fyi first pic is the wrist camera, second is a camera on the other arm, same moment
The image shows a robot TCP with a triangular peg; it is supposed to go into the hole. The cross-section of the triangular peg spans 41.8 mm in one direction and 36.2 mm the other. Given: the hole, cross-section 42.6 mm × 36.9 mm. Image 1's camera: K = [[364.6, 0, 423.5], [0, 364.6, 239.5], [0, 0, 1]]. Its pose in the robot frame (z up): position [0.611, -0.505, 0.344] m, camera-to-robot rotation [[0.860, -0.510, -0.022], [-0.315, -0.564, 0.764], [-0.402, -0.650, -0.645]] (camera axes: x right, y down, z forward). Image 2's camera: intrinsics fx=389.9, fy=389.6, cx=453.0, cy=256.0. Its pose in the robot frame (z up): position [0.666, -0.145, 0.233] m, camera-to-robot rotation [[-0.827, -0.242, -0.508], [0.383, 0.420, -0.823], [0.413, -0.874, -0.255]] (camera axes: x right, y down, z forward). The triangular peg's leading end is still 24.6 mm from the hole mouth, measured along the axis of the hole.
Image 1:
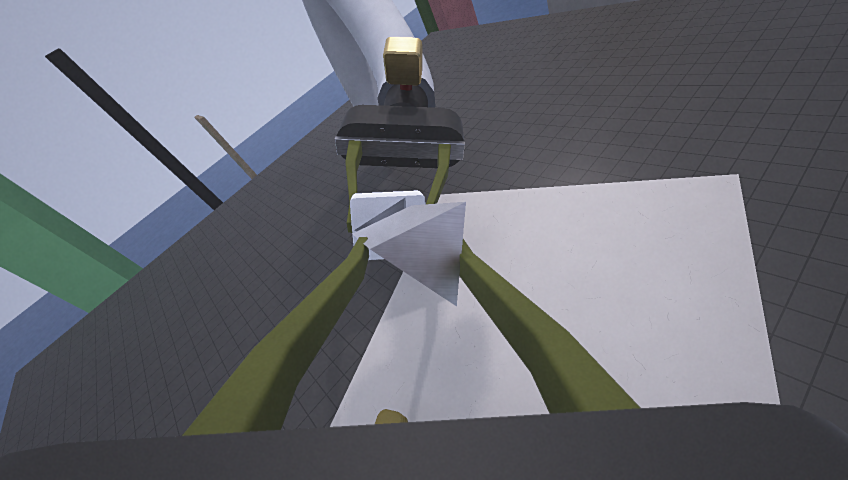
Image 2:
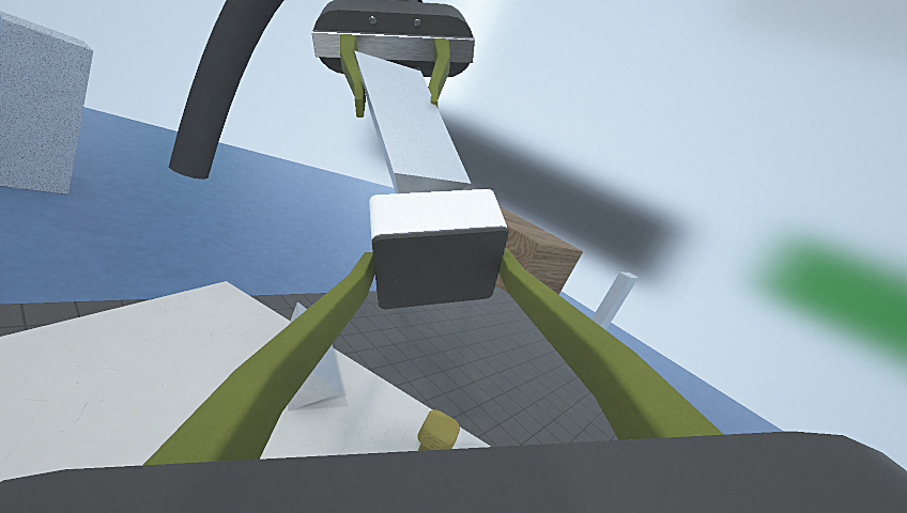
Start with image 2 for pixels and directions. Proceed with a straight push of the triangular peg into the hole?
Not yet. Tilt the triangular peg's tail end 6 deg right and 11 deg to the far side, pivoting on its leading end. Twist it 9 deg counterclockwise, as seen from its tail end. Then guide it straight in.
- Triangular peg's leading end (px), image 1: [390, 236]
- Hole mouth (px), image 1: [389, 228]
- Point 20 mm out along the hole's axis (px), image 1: [390, 234]
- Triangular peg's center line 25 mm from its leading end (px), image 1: [397, 239]
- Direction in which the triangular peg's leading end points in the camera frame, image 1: [-0.26, -0.08, 0.96]
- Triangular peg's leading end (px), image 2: [424, 195]
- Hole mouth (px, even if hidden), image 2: [431, 231]
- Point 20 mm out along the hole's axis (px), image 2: [425, 202]
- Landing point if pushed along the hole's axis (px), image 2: [431, 230]
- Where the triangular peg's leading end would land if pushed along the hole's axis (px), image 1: [389, 228]
